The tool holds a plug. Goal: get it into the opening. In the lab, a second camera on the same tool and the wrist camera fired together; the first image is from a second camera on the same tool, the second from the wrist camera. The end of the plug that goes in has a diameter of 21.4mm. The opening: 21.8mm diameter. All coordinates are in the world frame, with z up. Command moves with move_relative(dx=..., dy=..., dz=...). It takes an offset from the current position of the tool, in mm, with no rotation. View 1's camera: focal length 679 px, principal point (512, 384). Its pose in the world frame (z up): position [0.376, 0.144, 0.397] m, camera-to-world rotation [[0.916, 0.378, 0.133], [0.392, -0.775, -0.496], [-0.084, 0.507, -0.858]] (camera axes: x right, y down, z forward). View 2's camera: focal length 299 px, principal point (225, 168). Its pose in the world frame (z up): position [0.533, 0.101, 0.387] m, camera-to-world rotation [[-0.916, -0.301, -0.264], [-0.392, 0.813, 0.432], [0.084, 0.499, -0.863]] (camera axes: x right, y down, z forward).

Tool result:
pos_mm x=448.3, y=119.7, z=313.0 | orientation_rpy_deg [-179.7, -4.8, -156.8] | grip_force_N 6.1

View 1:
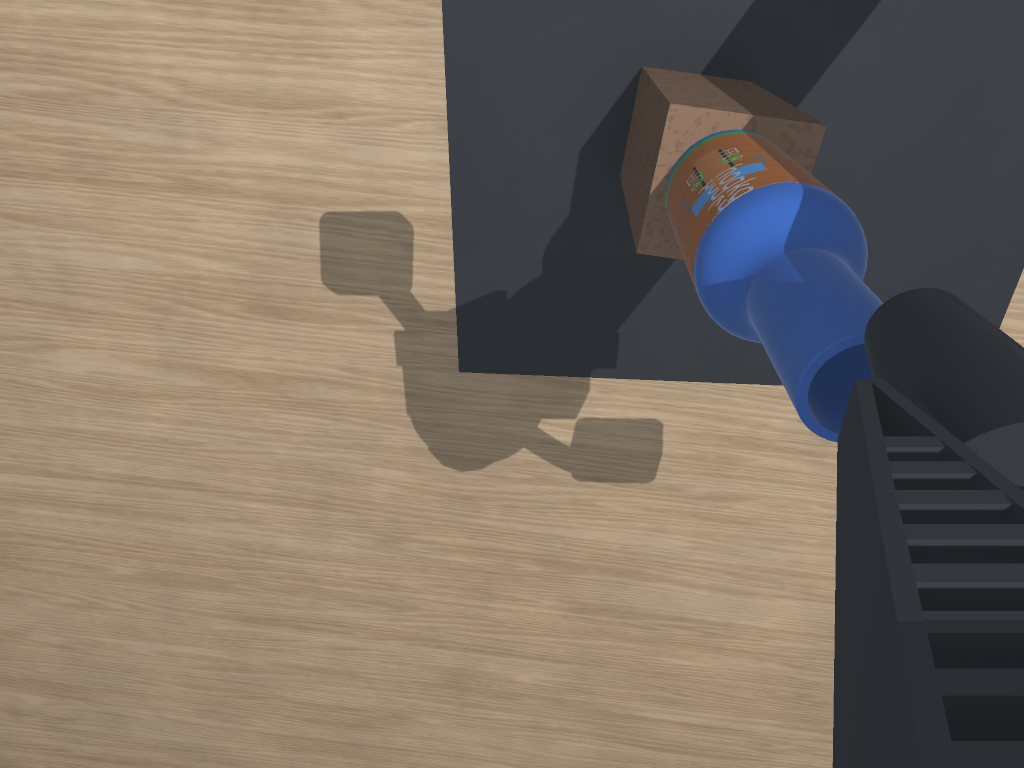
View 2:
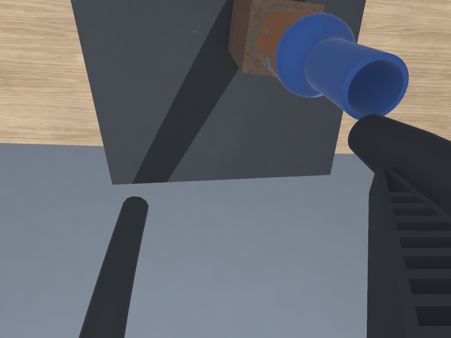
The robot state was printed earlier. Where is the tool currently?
x=448.3, y=119.7, z=313.0
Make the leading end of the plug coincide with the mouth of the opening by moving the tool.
move_relative(dx=4.1, dy=-15.8, dz=-6.6)
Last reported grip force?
6.1 N
